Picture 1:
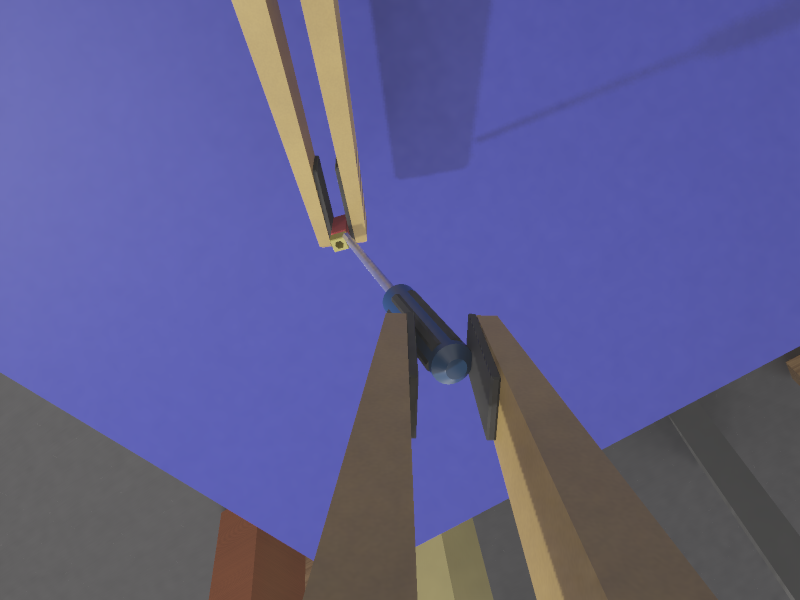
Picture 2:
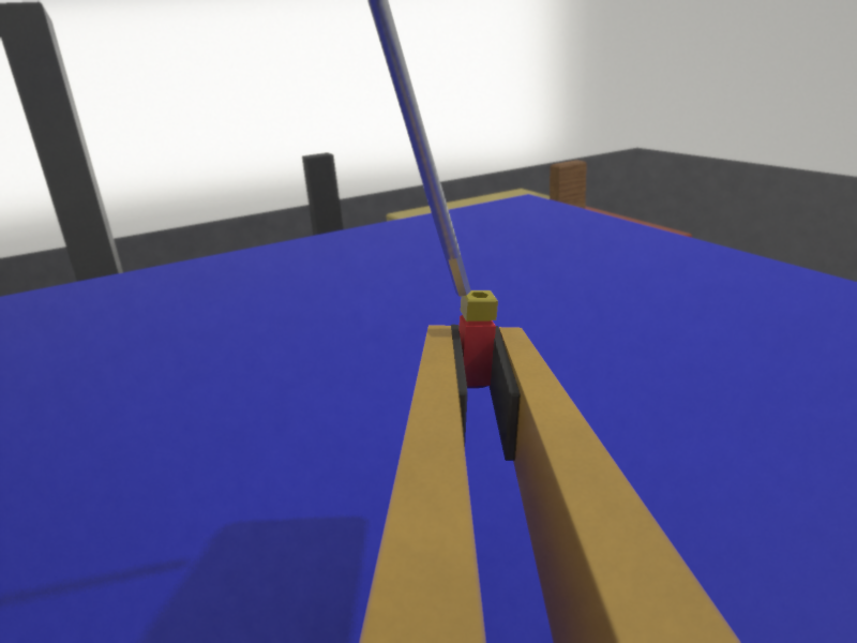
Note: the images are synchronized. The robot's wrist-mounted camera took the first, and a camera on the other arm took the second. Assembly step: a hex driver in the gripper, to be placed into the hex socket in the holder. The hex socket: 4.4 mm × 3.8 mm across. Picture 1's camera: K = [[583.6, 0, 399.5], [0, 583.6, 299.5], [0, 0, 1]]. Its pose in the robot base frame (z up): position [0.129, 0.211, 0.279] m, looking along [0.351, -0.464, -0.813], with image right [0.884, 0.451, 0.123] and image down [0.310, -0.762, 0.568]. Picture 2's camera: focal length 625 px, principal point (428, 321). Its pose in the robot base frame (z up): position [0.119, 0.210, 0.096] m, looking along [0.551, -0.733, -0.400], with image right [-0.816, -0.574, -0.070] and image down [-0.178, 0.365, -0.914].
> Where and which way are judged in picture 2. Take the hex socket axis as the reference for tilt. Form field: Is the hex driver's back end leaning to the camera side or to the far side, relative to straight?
The back end leans 14° to the camera side.
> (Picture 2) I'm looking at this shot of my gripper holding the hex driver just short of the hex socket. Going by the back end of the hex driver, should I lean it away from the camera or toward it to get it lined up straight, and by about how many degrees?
Away from the camera, 14°
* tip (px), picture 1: (345, 235)
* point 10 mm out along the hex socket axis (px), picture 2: (483, 253)
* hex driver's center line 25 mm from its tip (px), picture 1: (358, 250)
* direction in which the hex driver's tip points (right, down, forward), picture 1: [-0.29, -0.35, 0.89]
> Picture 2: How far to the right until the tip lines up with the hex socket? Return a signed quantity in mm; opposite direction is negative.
3.7
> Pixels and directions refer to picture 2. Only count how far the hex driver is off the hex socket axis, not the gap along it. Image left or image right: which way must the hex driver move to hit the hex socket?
Image right
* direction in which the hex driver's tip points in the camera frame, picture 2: [0.27, 0.78, 0.56]
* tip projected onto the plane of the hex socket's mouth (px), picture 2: (462, 302)
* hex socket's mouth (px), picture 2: (479, 294)
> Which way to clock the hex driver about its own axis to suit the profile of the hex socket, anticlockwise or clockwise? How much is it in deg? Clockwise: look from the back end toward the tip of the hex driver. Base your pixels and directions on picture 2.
Hard to tell from this view: somewhere between 13° anticlockwise and 45° anticlockwise. I'd look again from closer, or from another side.
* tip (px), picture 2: (463, 292)
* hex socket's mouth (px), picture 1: (339, 244)
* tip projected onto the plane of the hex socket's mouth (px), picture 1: (346, 233)
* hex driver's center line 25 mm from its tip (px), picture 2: (434, 193)
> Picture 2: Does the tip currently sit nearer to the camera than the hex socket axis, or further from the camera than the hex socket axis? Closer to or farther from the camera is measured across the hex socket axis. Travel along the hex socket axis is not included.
nearer
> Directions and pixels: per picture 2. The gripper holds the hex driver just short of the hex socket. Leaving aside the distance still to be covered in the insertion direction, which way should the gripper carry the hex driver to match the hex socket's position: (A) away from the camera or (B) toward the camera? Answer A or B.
A
